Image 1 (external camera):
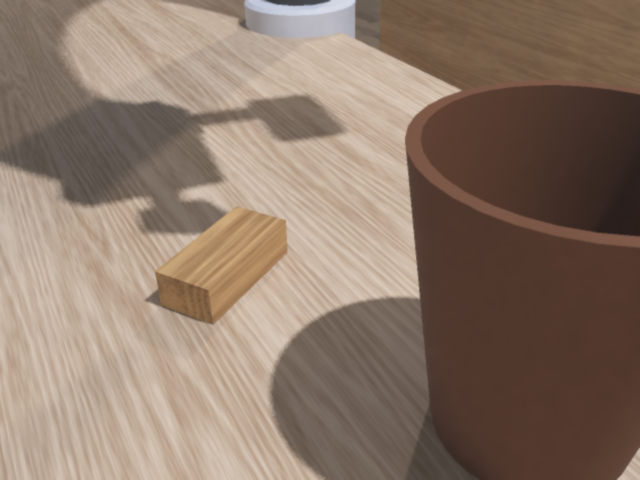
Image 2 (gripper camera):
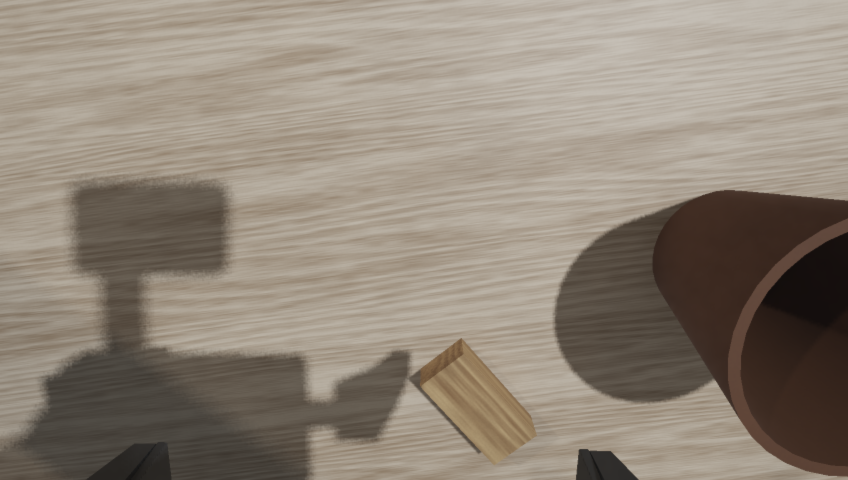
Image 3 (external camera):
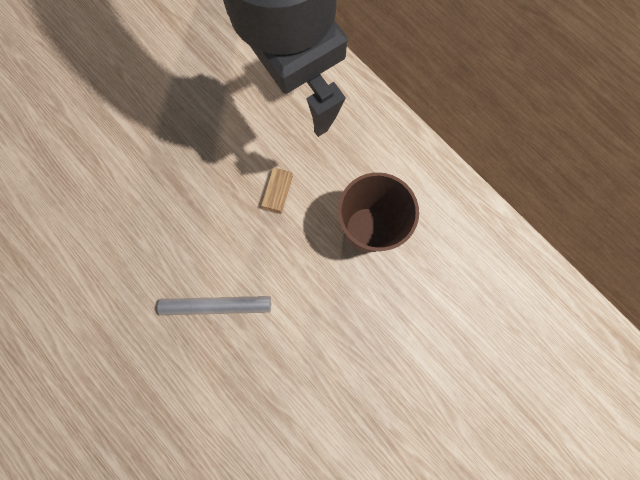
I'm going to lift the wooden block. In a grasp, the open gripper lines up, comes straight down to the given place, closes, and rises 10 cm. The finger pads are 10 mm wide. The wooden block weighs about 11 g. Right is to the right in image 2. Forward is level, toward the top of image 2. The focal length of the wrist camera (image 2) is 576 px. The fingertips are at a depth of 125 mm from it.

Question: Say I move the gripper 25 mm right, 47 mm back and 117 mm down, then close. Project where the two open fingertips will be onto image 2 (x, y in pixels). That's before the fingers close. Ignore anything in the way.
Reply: (355, 383) and (558, 386)

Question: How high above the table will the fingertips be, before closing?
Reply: 6 mm

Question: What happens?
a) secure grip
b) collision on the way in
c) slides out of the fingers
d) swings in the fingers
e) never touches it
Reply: a
